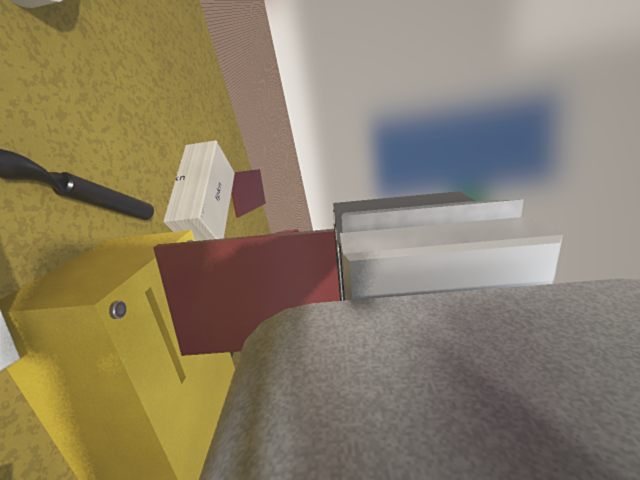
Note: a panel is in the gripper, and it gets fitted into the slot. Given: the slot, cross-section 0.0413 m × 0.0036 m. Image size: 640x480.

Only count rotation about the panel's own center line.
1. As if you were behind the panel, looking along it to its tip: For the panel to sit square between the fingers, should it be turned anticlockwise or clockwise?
anticlockwise
